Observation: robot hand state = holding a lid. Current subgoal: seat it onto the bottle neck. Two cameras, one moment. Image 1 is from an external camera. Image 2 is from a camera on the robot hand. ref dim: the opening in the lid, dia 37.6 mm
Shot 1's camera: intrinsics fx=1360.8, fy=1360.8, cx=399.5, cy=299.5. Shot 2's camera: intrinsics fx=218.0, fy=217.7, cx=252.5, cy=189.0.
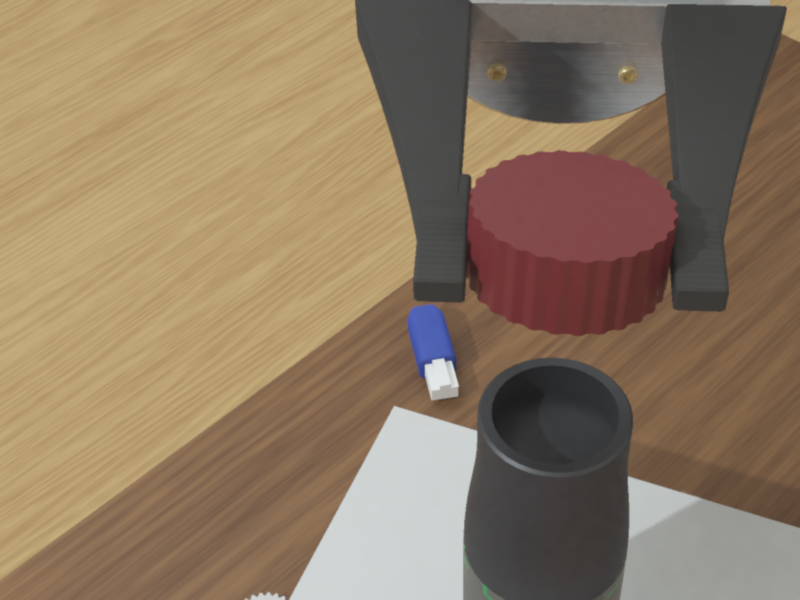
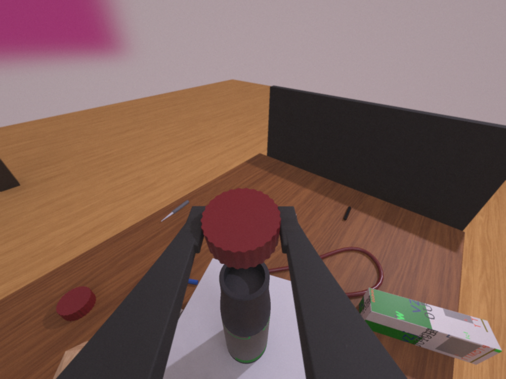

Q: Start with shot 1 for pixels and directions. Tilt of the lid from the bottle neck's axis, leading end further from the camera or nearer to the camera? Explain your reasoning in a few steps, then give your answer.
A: Leading end at (565, 274)
10 mm back along its center line: (569, 235)
If it were straight, that would be at (568, 240)
The difference has a component of 5.1 px further from the camera
At about 3.24 px/mm, that's 5.1 / 3.24 = 1.6 mm
Its top leans asin(1.6 / 10) = 9° that way, so its leading end points nearer to the camera
Answer: nearer

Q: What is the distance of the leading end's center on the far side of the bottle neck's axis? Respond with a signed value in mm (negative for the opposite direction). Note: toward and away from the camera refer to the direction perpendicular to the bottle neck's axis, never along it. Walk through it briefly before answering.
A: Shot 1: leading end at (565, 274), bottle neck at (555, 412)
Shot 2: leading end at (243, 234), bottle neck at (244, 274)
Let g be the gap along the axis, d the offset away from shot 1's camera, and s the offset to the right in shot 1
s ≈ -0.2 mm
In shot 1 it looks 29.7 mm out along the axis: 0.64 g + 0.77 d = 29.7
In shot 2 it looks 22.6 mm out along the axis: 0.53 g - 0.84 d + 0.11 s = 22.6
Solving: g = 44.8 mm, d = 1.3 mm
Answer: 1.3
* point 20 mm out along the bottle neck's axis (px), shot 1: (559, 356)
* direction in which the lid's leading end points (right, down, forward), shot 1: [-0.02, 0.80, 0.60]
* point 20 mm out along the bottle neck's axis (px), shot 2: (243, 258)
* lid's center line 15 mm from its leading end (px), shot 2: (241, 219)
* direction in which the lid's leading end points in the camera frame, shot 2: [0.03, 0.70, 0.72]
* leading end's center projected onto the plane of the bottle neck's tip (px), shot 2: (244, 276)
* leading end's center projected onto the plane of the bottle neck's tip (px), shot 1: (554, 409)
